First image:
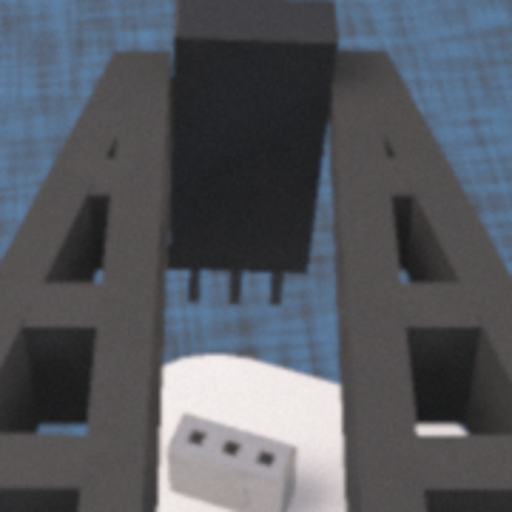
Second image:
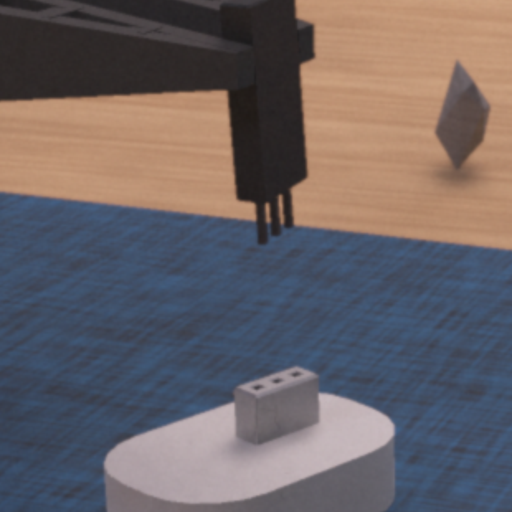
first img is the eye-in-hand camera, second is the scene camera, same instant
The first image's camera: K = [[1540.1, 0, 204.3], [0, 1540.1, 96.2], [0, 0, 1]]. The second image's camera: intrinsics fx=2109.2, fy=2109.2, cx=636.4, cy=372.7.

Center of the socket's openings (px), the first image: (231, 446)
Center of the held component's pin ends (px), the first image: (234, 299)
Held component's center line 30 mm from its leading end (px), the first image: (253, 49)
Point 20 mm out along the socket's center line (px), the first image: (229, 319)
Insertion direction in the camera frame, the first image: [0.02, 0.71, 0.70]
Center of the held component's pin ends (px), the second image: (276, 235)
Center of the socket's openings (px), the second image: (276, 380)
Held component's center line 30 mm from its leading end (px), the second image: (259, 19)
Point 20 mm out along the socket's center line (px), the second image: (272, 244)
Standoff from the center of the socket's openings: 22 mm
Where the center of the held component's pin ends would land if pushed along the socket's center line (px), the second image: (280, 382)
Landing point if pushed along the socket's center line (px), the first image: (236, 438)
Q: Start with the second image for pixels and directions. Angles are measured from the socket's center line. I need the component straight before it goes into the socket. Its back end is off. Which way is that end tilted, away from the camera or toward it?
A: Toward the camera.
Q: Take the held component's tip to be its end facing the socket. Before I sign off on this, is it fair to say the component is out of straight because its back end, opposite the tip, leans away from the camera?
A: No
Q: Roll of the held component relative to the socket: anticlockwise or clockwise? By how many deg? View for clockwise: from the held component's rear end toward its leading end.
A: Anticlockwise, 19°
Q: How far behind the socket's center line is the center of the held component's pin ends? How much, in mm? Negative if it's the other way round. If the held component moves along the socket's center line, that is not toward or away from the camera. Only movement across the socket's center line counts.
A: -1
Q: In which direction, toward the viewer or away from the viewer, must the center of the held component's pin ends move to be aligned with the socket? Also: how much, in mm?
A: Away, 1 mm
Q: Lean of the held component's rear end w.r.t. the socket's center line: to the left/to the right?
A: Left
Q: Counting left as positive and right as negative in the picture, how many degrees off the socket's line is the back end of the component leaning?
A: 3°
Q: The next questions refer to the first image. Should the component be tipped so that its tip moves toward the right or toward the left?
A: Its tip should move toward the right.
